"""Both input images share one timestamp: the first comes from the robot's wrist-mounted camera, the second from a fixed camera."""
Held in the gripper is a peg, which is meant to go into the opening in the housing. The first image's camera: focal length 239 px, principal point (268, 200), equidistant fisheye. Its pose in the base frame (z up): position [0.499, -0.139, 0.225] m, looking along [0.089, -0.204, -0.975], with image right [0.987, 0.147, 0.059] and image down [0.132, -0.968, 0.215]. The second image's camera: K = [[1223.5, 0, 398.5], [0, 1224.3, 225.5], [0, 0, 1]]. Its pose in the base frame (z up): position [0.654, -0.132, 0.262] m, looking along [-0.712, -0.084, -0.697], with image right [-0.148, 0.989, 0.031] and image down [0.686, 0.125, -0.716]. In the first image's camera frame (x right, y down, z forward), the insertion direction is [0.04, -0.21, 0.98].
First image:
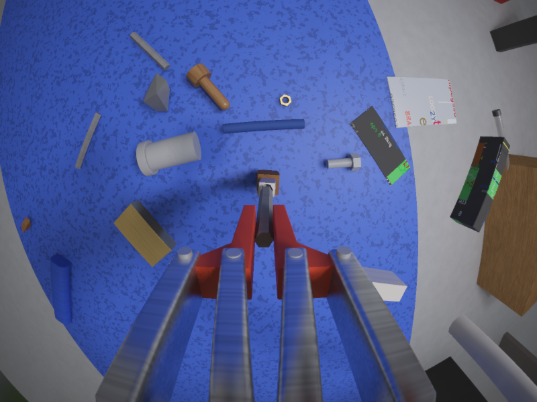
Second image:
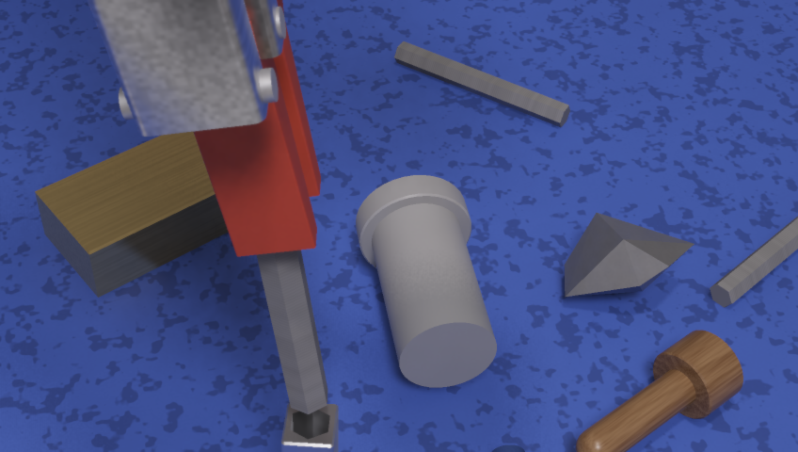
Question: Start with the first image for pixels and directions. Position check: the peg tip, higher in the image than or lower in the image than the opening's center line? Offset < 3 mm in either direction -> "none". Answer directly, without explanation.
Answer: none
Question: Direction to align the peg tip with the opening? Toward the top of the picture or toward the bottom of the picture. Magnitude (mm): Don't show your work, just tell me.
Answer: 0 mm
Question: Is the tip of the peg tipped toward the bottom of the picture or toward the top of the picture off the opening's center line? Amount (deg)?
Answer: up, 7°
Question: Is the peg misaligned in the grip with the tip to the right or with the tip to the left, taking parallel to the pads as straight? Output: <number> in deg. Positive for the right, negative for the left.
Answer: 1
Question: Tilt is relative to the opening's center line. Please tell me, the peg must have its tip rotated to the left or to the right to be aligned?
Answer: To the right.
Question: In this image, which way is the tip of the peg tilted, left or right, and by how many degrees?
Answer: Left, 2 degrees
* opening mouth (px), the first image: (266, 189)
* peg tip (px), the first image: (266, 191)
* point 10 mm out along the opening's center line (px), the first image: (266, 192)
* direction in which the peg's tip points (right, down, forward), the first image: [0.01, -0.33, 0.94]
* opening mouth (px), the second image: (310, 422)
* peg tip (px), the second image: (309, 399)
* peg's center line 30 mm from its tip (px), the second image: (286, 286)
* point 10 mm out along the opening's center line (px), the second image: (309, 387)
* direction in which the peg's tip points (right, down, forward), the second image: [0.09, 0.76, 0.64]
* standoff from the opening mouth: 7 mm
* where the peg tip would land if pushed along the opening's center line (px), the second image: (309, 422)
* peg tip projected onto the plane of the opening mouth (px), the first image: (266, 189)
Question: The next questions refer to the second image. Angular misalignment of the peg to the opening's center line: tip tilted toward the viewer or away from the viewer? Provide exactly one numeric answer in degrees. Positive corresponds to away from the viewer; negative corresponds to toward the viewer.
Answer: 1
